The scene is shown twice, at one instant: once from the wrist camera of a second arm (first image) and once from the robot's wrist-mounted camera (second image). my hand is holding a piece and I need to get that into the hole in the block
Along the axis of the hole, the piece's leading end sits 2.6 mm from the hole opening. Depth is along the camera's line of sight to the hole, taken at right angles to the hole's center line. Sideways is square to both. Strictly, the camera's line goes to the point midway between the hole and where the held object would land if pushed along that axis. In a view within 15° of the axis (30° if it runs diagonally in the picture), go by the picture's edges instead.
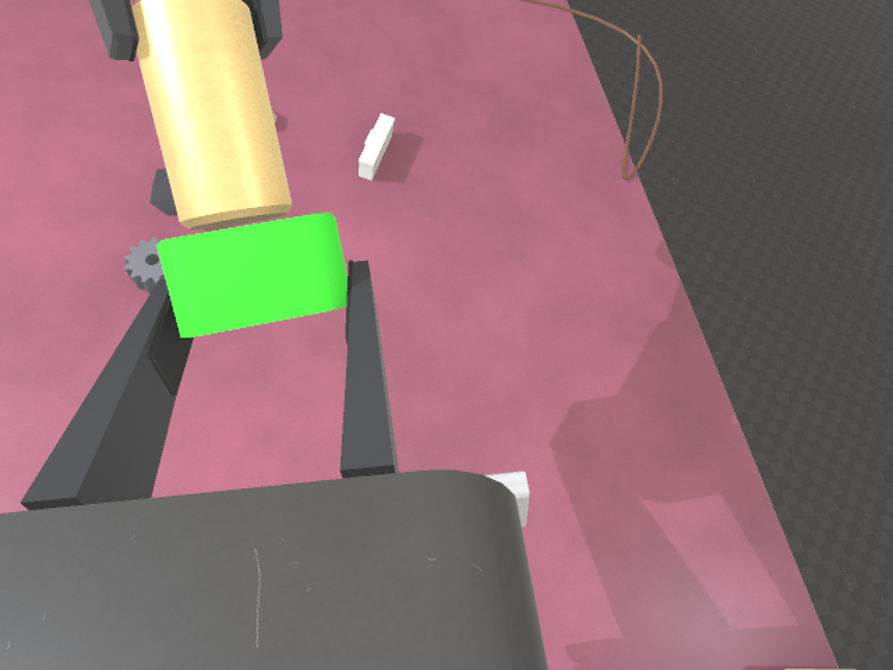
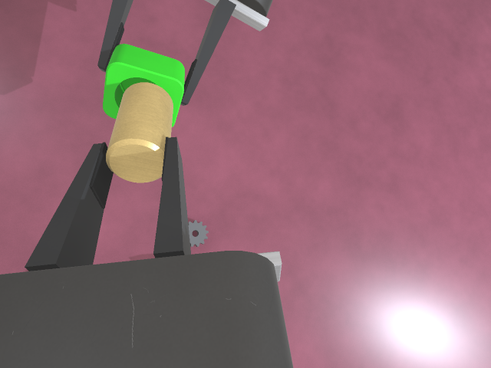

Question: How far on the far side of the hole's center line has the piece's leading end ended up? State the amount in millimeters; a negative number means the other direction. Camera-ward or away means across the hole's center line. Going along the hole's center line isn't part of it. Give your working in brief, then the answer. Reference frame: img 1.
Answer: Img 1: tip at (239, 221), hole at (259, 227)
Img 2: tip at (148, 103), hole at (140, 100)
Let g be the gap along the axis, d the offset away from img 1's camera, and s the offset to the right in img 1
s ≈ -4.9 mm
In img 1 it looks 2.6 mm out along the axis: 1.0 g - 0.05 d = 2.6
In img 2 it looks 0.5 mm out along the axis: 0.55 g + 0.82 d + 0.14 s = 0.5
Solving: g = 2.6 mm, d = -0.3 mm
Answer: -0.3
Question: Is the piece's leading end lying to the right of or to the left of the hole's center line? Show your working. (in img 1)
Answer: Tip at (239, 221), hole at (259, 227)
Gap along the axis ≈ 2.6 mm
Pushed straight in, it lands at (241, 230)
Its miss has a component of 17.7 px left
Scale that way ≈ 3.58 px/mm
Offset = 17.7 / 3.58 = 4.9 mm
Answer: Left
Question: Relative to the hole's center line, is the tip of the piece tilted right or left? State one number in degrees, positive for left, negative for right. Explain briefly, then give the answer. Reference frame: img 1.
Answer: Tip at (239, 221)
50 mm back along its center line: (196, 37)
If it were straight, that would be at (196, 37)
The difference has a component of 0.0 px right
At about 3.86 px/mm, that's 0.0 / 3.86 = 0.0 mm
Its tail end leans asin(0.0 / 50) = 0° that way
Answer: 0
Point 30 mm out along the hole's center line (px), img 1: (234, 121)
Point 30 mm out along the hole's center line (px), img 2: (134, 128)
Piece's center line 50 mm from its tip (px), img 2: (139, 155)
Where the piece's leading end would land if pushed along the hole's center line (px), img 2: (148, 100)
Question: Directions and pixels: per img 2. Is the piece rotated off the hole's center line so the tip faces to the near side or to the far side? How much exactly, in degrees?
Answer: 0°
